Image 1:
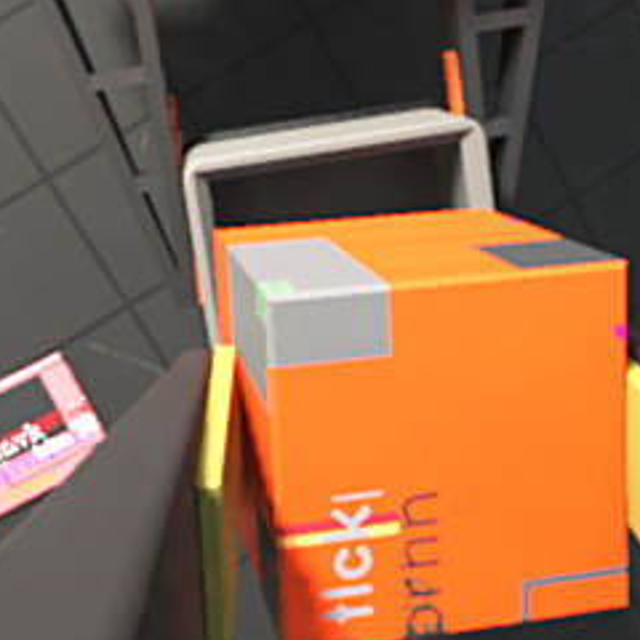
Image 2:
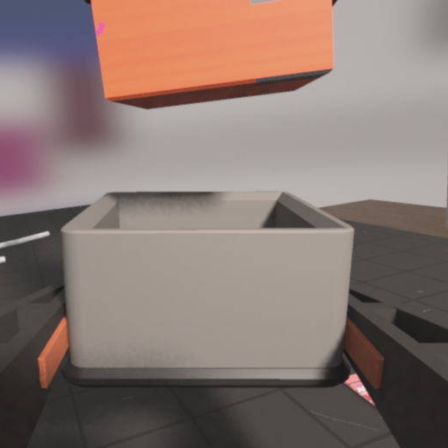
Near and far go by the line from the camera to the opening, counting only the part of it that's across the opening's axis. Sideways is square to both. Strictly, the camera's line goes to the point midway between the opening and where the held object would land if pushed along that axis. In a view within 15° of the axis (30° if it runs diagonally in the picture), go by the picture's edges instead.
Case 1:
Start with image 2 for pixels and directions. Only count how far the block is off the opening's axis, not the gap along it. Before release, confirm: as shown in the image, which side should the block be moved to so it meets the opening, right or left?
Left
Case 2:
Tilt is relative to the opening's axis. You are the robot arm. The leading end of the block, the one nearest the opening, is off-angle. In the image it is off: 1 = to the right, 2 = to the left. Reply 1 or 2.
1
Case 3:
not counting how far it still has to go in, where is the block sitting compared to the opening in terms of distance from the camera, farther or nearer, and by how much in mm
farther, 3.5 mm
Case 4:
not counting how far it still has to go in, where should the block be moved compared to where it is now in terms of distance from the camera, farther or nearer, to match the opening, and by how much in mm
nearer, 3.5 mm
